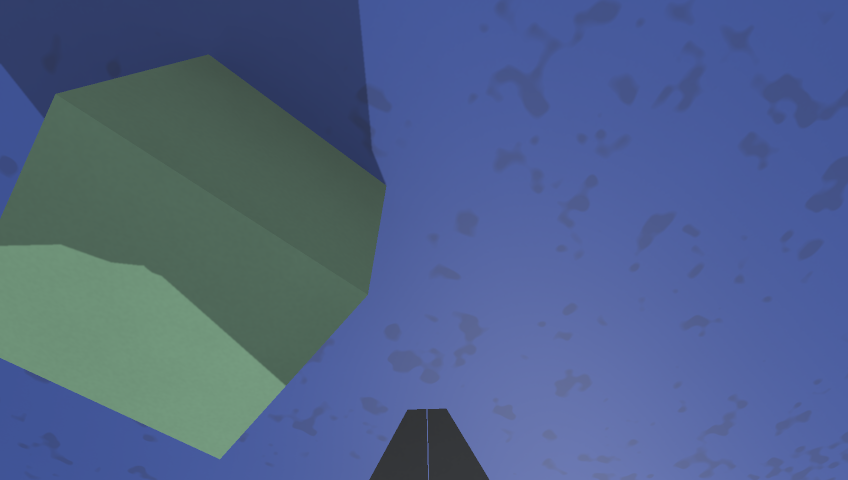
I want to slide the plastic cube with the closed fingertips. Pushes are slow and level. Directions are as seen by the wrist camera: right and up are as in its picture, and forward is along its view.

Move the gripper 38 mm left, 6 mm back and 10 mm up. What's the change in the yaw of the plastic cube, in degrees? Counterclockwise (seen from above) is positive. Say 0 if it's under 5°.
-20

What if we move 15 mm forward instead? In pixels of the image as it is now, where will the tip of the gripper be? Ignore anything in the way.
[426, 394]

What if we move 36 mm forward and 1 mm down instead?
[426, 375]

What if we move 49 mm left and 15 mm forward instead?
[222, 395]

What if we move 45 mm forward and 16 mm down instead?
[426, 414]
